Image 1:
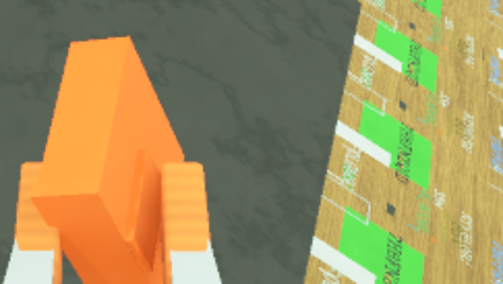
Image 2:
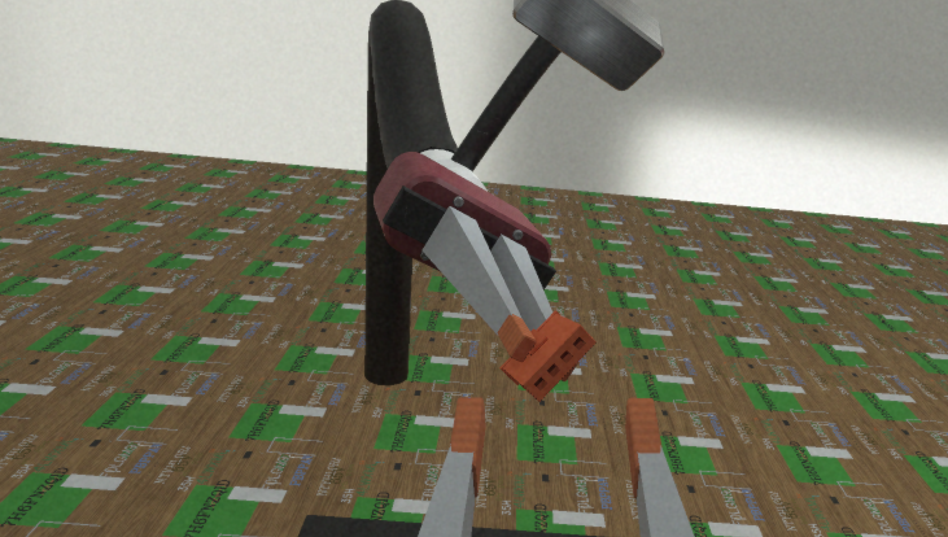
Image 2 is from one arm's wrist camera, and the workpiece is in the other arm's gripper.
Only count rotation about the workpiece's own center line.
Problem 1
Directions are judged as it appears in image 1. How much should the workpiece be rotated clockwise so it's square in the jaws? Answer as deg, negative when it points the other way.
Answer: +19

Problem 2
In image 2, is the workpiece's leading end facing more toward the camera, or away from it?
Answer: toward

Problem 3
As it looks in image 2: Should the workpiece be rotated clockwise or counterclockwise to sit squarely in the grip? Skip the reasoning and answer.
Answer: counterclockwise

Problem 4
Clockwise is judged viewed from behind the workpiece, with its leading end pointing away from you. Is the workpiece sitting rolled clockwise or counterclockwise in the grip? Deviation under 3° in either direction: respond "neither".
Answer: counterclockwise

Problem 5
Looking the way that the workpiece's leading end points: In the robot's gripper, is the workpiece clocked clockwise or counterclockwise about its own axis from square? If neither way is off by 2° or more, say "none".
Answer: counterclockwise
